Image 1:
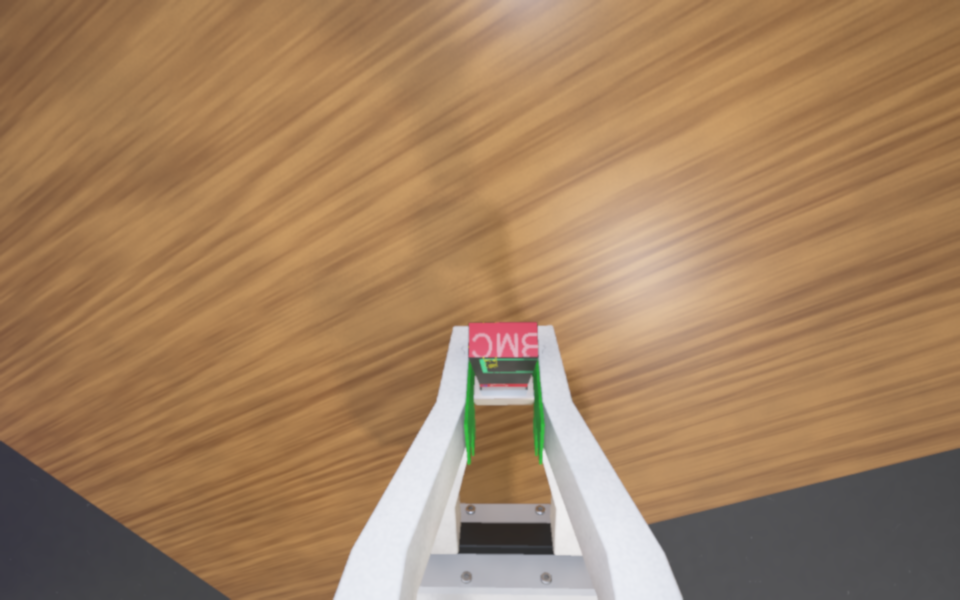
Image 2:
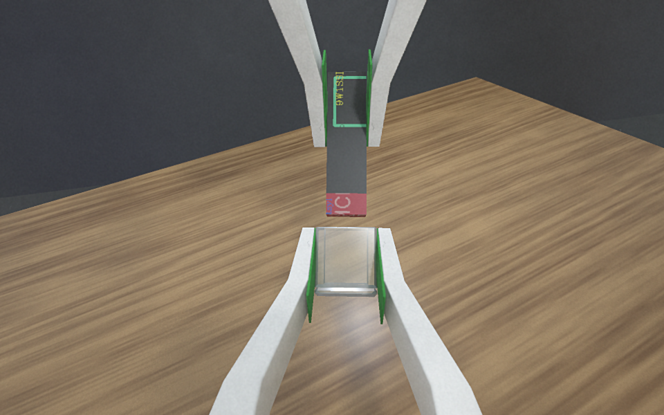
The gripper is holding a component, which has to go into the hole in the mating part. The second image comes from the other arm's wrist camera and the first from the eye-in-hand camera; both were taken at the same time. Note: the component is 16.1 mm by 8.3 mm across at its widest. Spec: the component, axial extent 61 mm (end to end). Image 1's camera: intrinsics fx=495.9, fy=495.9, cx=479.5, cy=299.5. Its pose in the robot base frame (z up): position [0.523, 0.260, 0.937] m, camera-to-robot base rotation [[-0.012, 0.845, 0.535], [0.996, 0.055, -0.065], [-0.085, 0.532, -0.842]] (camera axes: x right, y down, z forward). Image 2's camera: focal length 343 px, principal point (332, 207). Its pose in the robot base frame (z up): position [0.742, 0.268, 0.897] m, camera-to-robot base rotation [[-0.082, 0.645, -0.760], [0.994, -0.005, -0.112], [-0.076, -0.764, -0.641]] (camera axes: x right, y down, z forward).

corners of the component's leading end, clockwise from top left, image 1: (480, 363), (526, 362), (527, 386), (480, 387)
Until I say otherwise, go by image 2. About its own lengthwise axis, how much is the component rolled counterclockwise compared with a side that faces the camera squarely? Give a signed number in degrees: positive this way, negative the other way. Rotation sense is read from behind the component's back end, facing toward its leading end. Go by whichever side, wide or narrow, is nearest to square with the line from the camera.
0
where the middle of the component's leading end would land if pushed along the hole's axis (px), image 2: (346, 228)
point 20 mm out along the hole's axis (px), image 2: (346, 180)
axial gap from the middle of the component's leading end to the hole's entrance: 5 mm
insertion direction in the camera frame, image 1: [0.05, 0.28, 0.96]
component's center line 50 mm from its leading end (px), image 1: (503, 348)
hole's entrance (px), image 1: (503, 376)
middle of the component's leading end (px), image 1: (503, 374)
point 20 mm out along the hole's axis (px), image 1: (503, 368)
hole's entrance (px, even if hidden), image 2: (346, 228)
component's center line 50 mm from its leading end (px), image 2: (346, 100)
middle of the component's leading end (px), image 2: (346, 215)
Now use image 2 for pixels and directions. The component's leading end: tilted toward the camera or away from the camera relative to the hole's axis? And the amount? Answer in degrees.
0°
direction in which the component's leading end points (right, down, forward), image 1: [0.05, 0.28, 0.96]
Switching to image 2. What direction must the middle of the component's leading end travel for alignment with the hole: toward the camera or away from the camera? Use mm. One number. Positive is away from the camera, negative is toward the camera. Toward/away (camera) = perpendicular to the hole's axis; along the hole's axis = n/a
0
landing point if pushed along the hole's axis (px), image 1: (503, 376)
